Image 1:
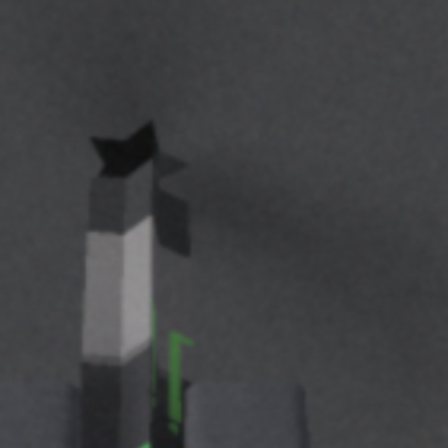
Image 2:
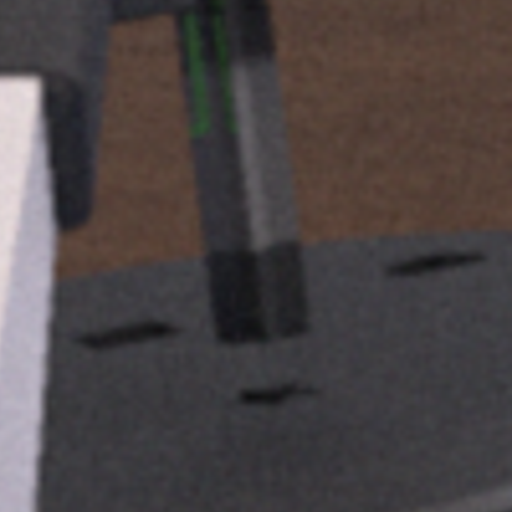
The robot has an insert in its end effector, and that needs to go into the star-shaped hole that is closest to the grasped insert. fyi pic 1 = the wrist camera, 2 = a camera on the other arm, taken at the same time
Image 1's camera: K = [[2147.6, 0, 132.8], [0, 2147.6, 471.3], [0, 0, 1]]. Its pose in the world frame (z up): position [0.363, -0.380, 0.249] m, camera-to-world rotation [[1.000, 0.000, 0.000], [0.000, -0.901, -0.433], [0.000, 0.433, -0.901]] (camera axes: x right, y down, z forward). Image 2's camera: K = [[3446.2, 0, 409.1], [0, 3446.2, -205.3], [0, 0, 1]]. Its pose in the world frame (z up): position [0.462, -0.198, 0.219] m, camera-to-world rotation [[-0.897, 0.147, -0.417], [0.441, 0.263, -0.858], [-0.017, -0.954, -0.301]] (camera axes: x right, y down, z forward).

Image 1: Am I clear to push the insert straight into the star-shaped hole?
Yes. It's lined up and straight, so slide it straight in.
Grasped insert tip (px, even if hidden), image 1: (134,199)
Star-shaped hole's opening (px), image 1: (134,164)
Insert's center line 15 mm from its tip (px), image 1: (132,318)
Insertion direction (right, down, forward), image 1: [0.00, -0.66, 0.76]
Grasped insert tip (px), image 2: (263,337)
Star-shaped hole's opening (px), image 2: (271,395)
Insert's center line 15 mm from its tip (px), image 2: (239,155)
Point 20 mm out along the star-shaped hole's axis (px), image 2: (237,153)
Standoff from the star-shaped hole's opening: 4.8 mm
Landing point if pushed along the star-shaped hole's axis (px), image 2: (271,395)
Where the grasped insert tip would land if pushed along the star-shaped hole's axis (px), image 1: (134,164)
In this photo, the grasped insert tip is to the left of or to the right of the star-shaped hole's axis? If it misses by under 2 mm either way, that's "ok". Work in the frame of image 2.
ok
